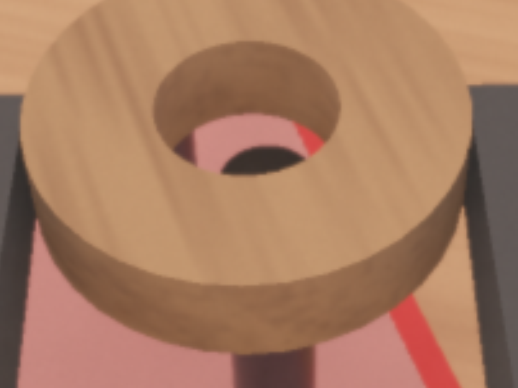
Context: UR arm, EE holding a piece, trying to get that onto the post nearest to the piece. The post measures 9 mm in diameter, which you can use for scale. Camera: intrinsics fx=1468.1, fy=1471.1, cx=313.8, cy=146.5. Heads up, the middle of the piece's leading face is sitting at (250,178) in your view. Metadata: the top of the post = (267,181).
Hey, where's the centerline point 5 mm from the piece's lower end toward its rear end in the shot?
(248,141)
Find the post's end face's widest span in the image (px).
98
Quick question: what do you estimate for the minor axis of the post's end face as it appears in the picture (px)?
74
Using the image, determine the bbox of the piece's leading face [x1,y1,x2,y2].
[36, 33, 463, 355]
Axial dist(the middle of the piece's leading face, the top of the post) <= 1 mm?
yes
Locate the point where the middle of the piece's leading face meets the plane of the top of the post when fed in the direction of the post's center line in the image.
(250,179)
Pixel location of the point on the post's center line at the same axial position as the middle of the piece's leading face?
(267,179)
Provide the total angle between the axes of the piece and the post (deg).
0
